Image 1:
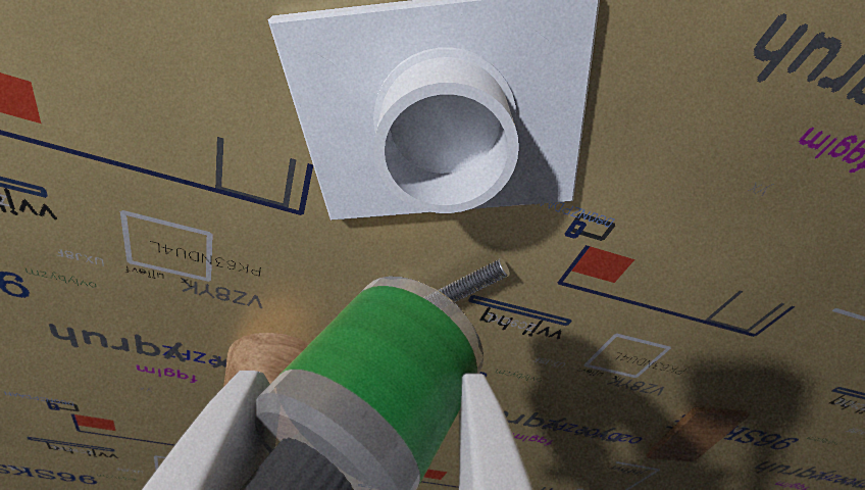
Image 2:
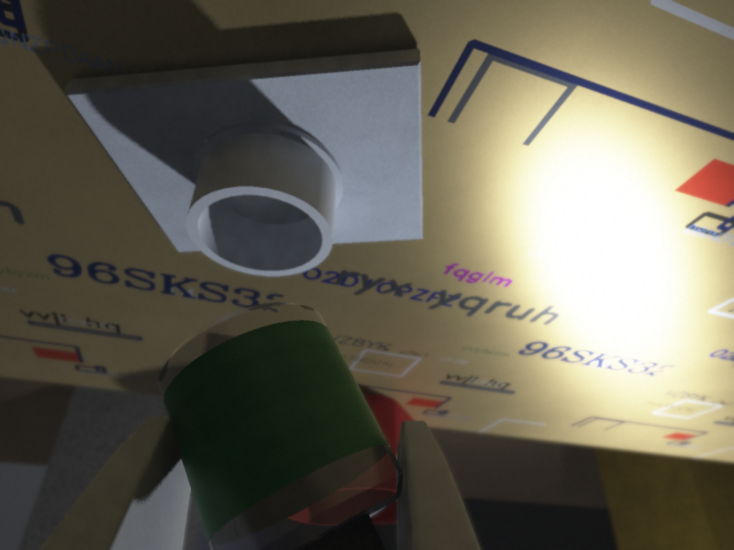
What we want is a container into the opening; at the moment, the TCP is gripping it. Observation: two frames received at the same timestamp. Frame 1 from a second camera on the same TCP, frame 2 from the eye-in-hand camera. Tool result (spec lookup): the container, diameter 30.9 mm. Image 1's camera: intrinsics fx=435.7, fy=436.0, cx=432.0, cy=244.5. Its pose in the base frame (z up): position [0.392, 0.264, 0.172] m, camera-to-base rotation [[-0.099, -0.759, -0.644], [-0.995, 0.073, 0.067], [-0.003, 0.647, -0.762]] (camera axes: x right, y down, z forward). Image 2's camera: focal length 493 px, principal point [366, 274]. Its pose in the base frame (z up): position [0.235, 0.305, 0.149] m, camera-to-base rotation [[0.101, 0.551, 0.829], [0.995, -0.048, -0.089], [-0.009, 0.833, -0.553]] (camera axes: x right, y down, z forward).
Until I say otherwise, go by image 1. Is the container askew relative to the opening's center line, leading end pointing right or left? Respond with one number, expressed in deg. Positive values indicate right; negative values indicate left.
28

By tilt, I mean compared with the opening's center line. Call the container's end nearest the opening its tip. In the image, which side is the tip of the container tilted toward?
Right

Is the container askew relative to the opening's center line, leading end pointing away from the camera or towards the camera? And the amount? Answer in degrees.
4 degrees away

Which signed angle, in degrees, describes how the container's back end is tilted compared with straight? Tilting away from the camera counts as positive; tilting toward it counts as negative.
-4°

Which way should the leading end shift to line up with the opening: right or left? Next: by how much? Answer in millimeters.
6 mm right

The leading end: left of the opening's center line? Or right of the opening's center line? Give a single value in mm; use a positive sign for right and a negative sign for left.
-6

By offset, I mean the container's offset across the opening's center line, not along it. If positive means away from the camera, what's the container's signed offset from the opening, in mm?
+20 mm

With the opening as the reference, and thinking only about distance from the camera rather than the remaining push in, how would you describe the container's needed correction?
Closer to the camera
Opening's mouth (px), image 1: [445, 154]
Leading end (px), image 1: [422, 328]
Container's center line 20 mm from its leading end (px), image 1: [371, 397]
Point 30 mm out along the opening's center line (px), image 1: [448, 223]
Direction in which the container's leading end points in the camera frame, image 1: [0.47, -0.52, 0.71]
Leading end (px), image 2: [242, 346]
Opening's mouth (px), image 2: [261, 236]
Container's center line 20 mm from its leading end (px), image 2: [284, 445]
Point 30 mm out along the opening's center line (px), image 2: [244, 338]
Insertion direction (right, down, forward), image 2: [0.01, -0.83, 0.55]
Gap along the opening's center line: 42 mm
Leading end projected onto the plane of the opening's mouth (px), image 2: [269, 182]
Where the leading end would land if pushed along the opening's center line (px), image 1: [425, 216]
